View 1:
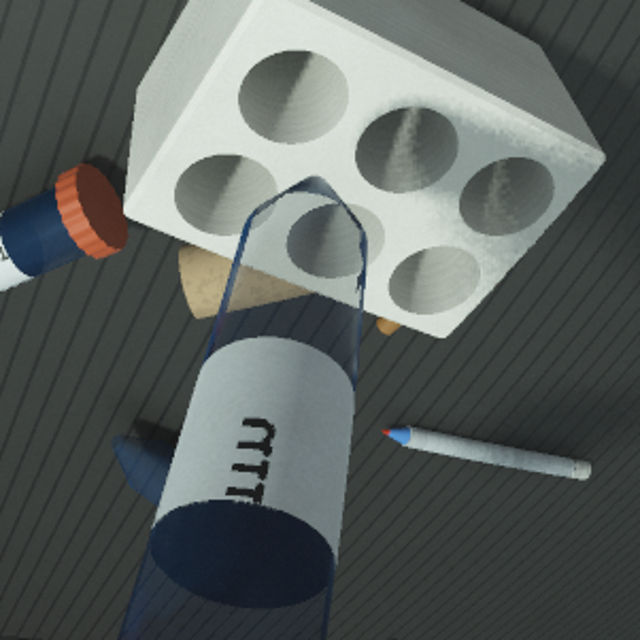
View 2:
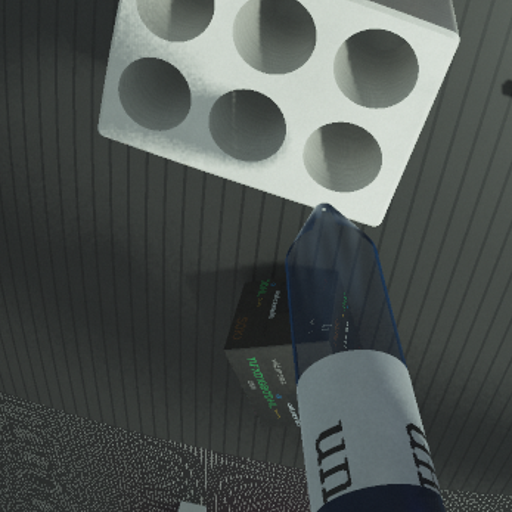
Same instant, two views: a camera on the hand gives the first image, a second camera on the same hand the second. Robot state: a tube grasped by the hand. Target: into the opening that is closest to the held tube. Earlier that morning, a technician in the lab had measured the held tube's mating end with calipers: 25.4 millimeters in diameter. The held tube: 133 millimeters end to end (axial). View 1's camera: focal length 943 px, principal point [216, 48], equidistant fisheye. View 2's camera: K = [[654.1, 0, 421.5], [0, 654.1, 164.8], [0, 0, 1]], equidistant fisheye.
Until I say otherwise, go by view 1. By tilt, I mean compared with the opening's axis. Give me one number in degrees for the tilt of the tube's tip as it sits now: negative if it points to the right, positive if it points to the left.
-10°
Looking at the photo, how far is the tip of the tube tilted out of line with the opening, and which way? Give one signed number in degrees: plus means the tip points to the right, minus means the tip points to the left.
10°
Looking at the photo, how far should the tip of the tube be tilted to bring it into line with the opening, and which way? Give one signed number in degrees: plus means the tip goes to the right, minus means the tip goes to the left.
-10°
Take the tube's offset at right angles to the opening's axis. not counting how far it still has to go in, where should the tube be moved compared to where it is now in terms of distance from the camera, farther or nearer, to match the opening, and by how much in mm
nearer, 1 mm
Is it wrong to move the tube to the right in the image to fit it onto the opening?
Yes
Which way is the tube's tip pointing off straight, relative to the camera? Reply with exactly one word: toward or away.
away
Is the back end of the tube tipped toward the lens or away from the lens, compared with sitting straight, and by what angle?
Toward the lens, 8°
